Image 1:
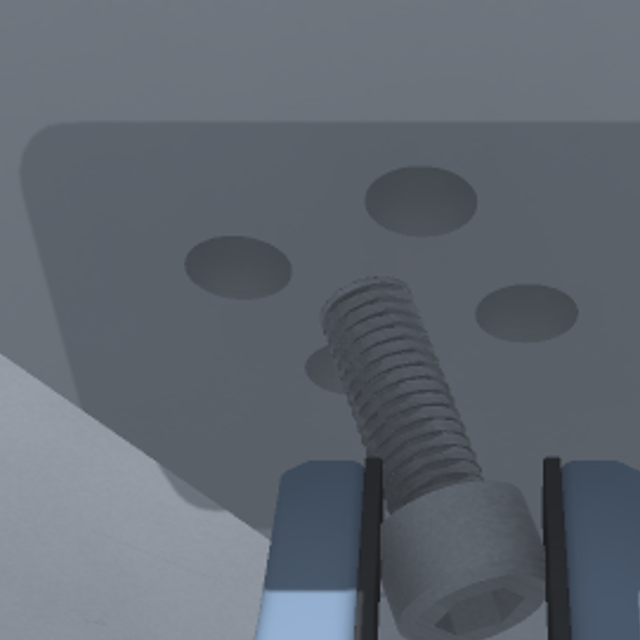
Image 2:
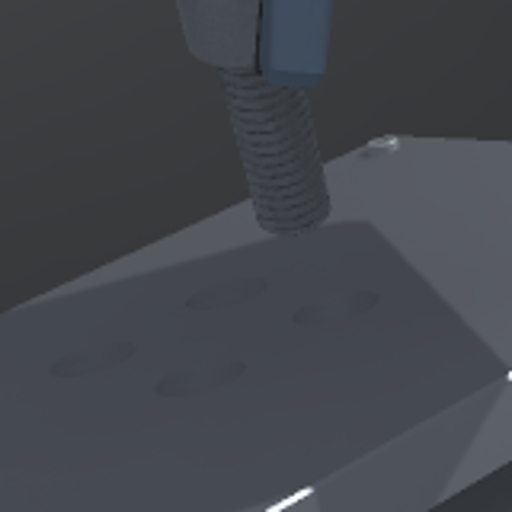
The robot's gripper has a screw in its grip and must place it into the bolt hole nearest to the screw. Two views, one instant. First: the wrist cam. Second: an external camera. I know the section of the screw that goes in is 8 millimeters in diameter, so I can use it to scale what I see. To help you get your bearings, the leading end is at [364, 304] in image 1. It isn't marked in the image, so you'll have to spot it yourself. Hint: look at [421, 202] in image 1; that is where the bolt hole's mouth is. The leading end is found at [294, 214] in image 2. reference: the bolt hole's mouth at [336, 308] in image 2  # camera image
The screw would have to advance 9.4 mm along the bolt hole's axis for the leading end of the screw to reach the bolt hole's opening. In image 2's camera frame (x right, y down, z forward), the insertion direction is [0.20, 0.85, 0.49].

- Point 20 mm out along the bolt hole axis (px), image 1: [418, 410]
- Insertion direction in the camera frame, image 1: [0.00, -0.89, 0.45]
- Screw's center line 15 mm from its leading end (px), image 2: [263, 86]
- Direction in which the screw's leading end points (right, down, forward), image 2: [0.12, 0.66, 0.74]
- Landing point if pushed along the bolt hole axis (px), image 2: [317, 300]
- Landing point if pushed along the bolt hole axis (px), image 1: [367, 211]
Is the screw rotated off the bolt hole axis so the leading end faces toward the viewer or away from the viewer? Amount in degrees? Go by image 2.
19° away
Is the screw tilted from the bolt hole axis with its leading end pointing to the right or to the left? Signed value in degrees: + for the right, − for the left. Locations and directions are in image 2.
-1
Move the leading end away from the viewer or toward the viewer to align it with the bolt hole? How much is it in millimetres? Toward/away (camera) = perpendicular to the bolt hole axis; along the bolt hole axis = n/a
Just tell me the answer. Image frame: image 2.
4.3 mm toward
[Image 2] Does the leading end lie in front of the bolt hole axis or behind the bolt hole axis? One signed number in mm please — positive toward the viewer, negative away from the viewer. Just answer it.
-4.3
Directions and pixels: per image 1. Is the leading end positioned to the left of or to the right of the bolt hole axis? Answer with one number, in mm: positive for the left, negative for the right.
4.4
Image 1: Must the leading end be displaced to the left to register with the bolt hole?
No
